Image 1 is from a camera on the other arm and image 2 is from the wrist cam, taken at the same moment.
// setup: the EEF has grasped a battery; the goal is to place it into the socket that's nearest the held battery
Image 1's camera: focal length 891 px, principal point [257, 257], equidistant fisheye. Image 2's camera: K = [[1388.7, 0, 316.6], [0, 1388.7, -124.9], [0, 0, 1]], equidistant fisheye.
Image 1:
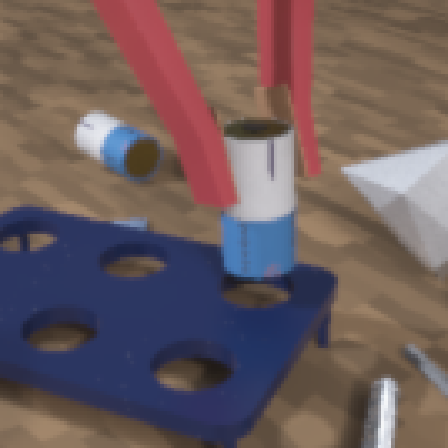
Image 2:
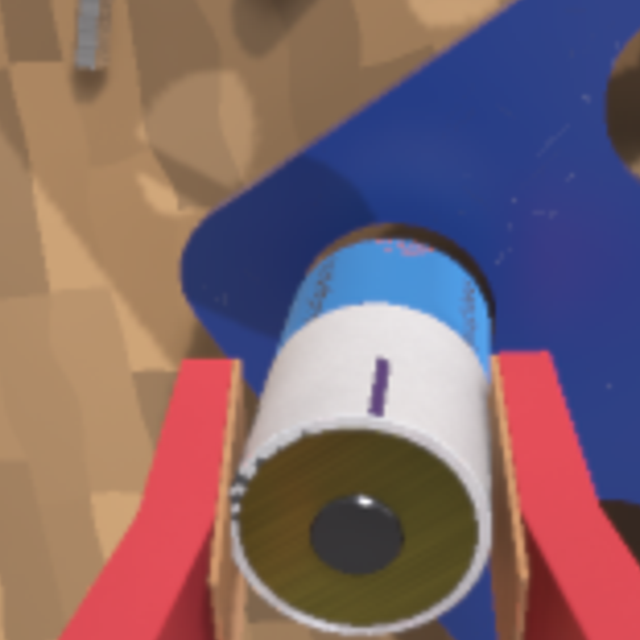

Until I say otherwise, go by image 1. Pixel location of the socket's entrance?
[256, 286]

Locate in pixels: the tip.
[259, 262]

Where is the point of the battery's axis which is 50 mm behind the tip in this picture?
[254, 129]

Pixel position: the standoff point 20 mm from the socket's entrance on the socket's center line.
[256, 238]

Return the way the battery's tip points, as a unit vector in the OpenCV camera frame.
[0.03, 0.90, 0.44]

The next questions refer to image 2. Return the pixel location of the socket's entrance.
[395, 318]

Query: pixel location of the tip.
[389, 331]

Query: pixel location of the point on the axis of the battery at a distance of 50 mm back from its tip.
[357, 532]

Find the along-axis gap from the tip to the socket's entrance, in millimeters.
11.4 mm

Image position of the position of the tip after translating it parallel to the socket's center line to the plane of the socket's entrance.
[394, 304]

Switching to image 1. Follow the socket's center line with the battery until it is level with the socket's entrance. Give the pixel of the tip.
[259, 289]

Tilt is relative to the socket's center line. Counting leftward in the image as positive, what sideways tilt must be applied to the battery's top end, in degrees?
-2°

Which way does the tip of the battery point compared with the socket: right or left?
Right

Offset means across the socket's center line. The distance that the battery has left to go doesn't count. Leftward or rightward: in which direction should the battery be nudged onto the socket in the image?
Leftward

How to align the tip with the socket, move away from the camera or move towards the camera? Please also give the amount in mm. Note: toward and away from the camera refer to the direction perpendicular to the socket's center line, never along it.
away, 1.7 mm

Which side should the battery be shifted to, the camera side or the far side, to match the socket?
The far side, 1.7 mm.

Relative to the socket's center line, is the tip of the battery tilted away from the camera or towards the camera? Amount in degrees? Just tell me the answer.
towards, 4°

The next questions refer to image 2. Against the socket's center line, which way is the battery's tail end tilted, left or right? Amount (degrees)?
right, 1°
